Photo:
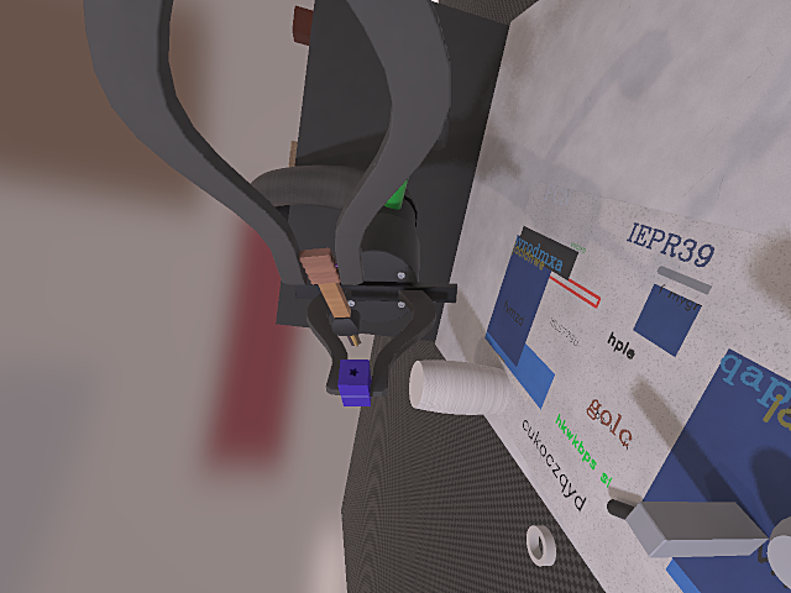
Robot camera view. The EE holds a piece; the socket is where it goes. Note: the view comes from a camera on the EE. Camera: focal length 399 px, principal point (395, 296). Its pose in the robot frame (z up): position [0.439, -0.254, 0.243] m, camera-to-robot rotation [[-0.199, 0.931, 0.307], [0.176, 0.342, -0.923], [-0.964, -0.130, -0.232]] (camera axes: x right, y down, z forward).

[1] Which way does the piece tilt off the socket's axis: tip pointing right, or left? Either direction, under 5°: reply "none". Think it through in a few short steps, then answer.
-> Tip at (356, 343)
50 mm back along its center line: (319, 264)
If it were straight, that would be at (343, 264)
The difference has a component of 23.1 px left
At about 2.98 px/mm, that's 23.1 / 2.98 = 7.8 mm
Its tail end leans asin(7.8 / 50) = 9° that way, so its tip points right
Answer: right
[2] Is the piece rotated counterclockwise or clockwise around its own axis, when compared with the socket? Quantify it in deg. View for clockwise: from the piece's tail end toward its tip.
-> Unclear from this view: somewhere between 22° clockwise and 11° counterclockwise. A closer look or another angle would help.
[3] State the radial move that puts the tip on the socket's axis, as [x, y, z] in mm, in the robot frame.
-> [4.8, 6.8, 1.9]
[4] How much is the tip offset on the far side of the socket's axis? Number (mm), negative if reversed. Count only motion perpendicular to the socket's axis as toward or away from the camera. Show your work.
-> Tip at (356, 343), socket at (353, 372)
Gap along the axis ≈ 10.3 mm
Pushed straight in, it lands at (358, 355)
Its miss has a component of 15.3 px to the far side
Scale that way ≈ 1.95 px/mm
Offset = 15.3 / 1.95 = 7.8 mm
Answer: 7.8
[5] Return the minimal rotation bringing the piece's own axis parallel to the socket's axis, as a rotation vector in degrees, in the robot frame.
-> [-5, -8, -1]
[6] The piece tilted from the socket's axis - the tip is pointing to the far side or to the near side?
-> near side
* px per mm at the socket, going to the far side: 2.0
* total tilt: 9°
